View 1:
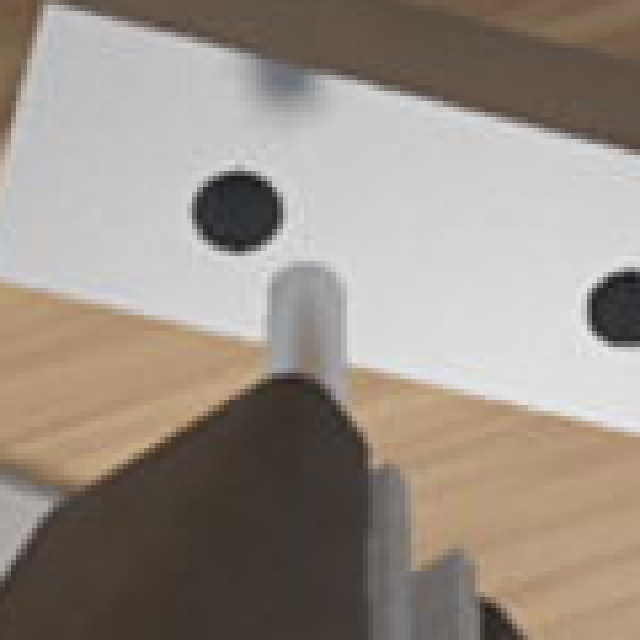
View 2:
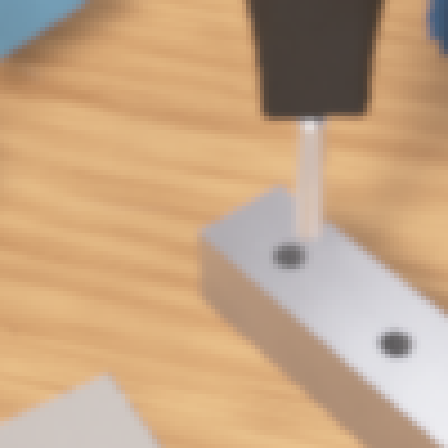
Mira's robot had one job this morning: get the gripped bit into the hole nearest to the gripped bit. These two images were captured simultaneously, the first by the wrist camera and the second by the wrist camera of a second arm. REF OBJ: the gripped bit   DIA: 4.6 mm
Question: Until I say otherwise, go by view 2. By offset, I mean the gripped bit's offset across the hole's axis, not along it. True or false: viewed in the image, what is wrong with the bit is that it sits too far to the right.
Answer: True
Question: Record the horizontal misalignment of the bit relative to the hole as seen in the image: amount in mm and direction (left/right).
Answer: 3.0 mm right
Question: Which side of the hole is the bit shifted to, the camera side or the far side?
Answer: The camera side, 3.1 mm.
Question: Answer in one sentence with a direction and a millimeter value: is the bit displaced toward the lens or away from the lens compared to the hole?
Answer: It is displaced 3.1 mm toward the lens.
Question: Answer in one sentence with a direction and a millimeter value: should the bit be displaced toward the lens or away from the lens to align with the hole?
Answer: It should be displaced 3.1 mm away from the lens.
